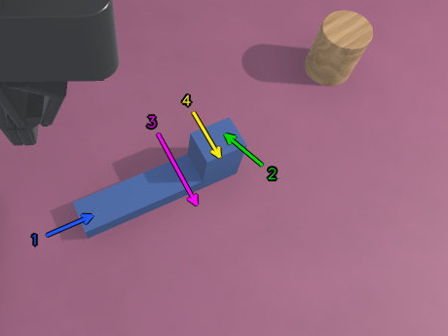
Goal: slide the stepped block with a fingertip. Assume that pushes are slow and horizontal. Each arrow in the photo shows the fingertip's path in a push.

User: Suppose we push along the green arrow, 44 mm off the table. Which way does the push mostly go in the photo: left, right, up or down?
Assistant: left

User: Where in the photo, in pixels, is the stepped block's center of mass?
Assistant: (177, 174)

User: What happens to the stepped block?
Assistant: It slides, and turns counterclockwise by about 20° (seen from above).
